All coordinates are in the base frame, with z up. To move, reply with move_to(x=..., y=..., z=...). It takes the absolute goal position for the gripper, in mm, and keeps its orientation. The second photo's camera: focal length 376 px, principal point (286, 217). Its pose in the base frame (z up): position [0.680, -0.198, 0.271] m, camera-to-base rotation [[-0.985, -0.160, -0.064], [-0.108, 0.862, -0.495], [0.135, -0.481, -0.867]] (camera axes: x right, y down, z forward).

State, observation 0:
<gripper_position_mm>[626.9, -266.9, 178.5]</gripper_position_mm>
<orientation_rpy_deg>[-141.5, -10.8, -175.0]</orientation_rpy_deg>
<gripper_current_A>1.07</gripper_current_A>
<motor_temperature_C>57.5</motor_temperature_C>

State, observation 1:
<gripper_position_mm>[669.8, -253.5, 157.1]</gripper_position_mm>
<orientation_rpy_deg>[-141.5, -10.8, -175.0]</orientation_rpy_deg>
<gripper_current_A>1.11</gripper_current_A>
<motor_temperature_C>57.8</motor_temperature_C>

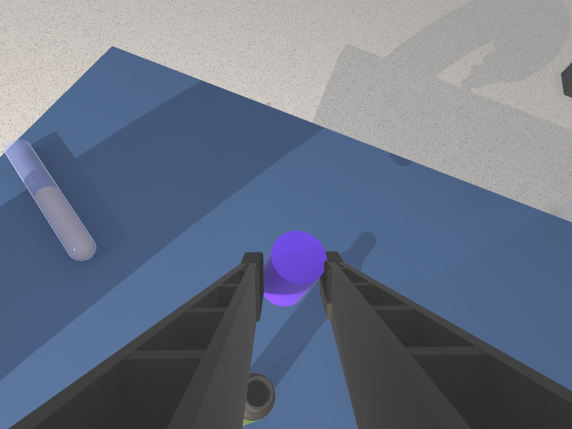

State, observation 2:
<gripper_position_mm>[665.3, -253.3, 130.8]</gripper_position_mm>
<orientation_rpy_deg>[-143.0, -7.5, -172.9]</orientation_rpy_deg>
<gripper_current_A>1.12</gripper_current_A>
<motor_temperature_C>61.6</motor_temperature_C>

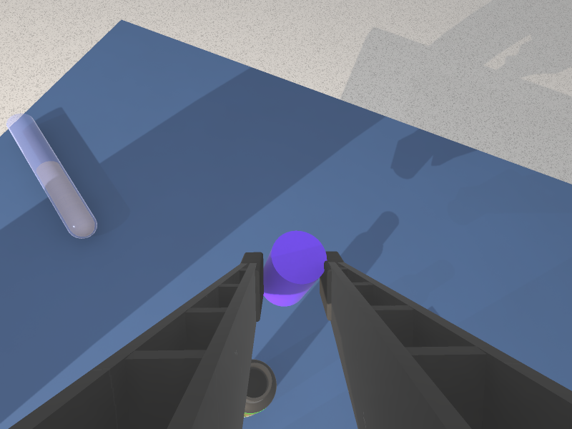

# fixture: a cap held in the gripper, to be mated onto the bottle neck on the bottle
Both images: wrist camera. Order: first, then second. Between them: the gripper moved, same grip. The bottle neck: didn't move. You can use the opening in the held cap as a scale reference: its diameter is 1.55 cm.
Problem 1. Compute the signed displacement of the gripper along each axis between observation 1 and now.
[-4.5, 0.2, -26.3]

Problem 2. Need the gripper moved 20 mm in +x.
move_to(x=685.3, y=-253.3, z=130.8)
